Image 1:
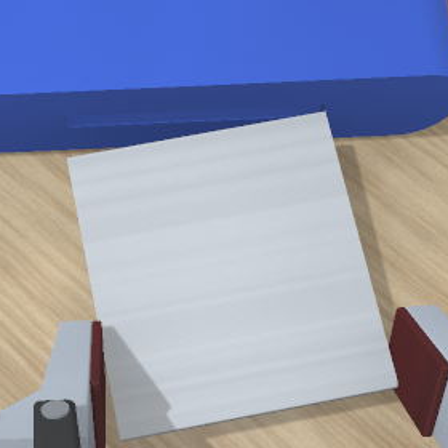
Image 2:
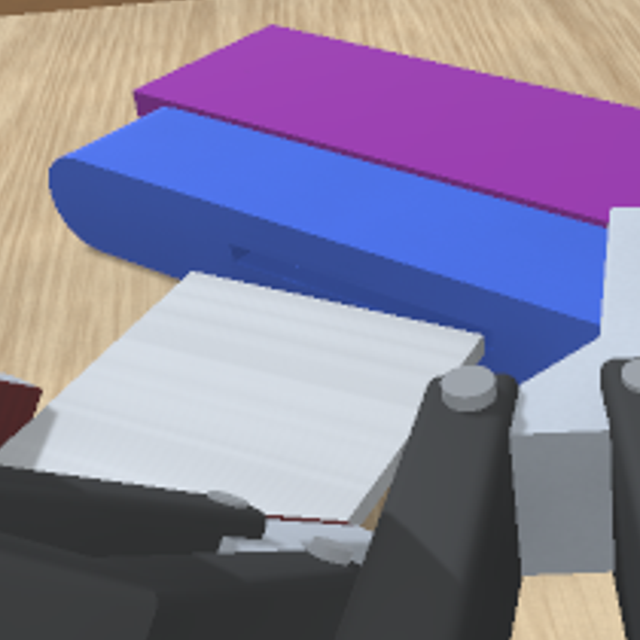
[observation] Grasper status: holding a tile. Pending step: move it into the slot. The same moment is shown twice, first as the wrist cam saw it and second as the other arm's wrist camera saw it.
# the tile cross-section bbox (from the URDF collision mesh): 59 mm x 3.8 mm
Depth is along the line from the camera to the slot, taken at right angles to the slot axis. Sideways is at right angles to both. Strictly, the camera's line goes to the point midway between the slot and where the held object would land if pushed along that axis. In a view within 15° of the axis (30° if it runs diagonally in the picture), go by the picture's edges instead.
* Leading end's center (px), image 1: [195, 138]
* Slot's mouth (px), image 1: [194, 116]
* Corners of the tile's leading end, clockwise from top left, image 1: [66, 157], [325, 110], [320, 120], [68, 165]
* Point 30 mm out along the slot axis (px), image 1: [203, 236]
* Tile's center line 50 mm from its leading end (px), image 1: [244, 350]
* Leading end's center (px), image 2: [333, 309]
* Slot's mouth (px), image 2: [354, 294]
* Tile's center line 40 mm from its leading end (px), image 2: [199, 459]
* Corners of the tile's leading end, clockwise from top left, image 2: [192, 270], [483, 334], [485, 352], [197, 287]
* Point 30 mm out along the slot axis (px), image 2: [237, 381]
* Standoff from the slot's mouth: 5.9 mm
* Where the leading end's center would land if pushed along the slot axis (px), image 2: [354, 293]
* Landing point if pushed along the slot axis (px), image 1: [194, 115]
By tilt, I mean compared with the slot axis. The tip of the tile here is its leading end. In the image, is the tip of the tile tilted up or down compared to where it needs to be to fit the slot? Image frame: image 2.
up
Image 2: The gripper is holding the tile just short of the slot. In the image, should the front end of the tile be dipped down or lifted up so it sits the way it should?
down
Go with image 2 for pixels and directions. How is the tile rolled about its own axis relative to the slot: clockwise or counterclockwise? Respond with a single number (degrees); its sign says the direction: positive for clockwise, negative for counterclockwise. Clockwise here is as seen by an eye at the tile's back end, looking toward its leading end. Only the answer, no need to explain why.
0
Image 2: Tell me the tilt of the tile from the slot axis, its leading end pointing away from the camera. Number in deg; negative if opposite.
+4
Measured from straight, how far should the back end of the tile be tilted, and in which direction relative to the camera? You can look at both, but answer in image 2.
4°, away from the camera
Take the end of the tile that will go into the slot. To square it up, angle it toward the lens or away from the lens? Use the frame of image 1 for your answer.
Away from the lens
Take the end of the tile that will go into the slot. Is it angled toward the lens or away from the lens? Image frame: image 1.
Toward the lens
